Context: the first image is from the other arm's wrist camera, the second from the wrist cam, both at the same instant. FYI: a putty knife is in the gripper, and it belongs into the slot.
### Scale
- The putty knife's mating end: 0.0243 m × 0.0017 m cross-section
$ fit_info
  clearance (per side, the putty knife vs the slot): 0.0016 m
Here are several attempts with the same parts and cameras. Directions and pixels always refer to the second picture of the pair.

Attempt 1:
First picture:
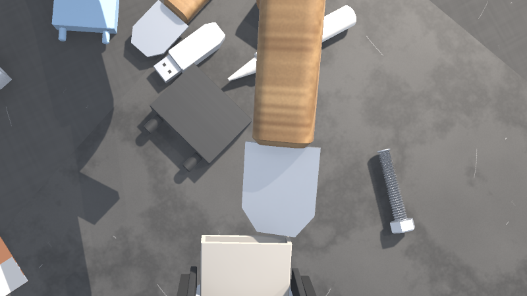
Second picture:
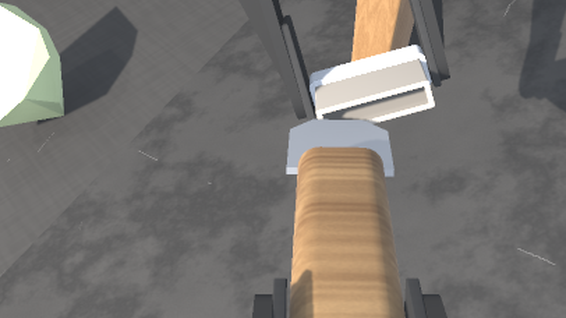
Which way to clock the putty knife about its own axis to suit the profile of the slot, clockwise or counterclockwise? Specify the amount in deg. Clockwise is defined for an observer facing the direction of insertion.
17° counterclockwise
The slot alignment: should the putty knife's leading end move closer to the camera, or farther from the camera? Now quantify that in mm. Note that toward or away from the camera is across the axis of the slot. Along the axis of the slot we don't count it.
1.0 mm closer
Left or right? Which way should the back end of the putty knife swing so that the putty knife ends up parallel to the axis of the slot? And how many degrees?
1° right

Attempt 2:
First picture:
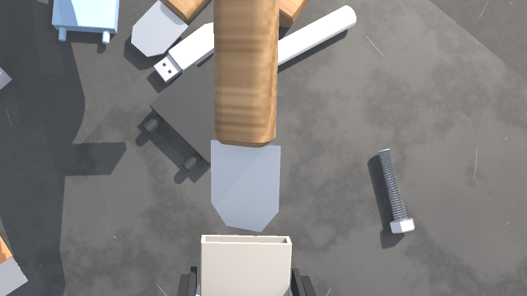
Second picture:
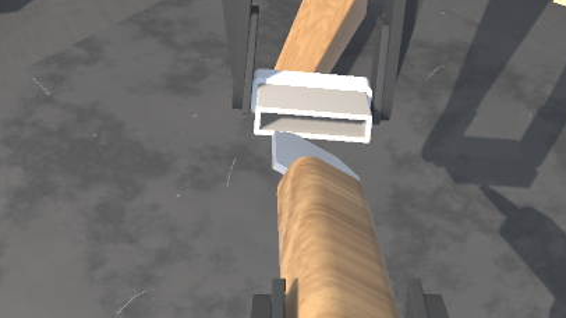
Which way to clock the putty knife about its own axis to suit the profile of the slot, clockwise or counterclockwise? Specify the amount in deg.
26° counterclockwise
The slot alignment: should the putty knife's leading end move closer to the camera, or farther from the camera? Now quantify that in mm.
5.1 mm closer
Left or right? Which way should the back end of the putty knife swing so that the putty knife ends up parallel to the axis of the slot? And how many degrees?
2° left

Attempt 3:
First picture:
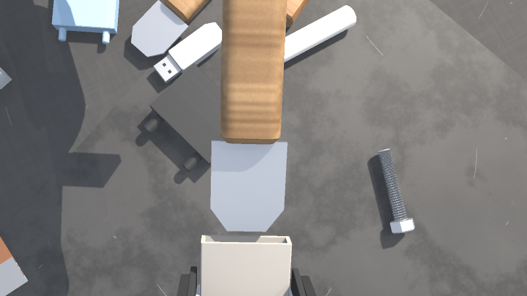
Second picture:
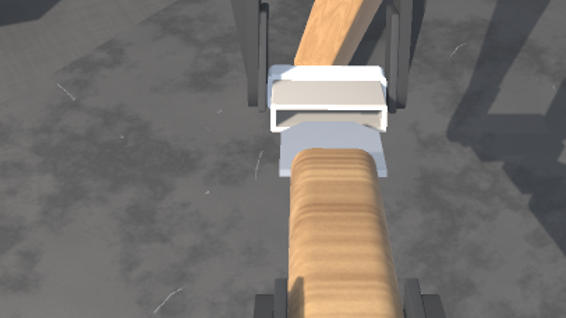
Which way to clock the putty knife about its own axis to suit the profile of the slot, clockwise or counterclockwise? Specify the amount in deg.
0°
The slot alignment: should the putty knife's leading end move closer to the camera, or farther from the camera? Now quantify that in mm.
0.0 mm
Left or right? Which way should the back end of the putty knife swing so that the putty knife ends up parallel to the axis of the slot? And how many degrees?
0°
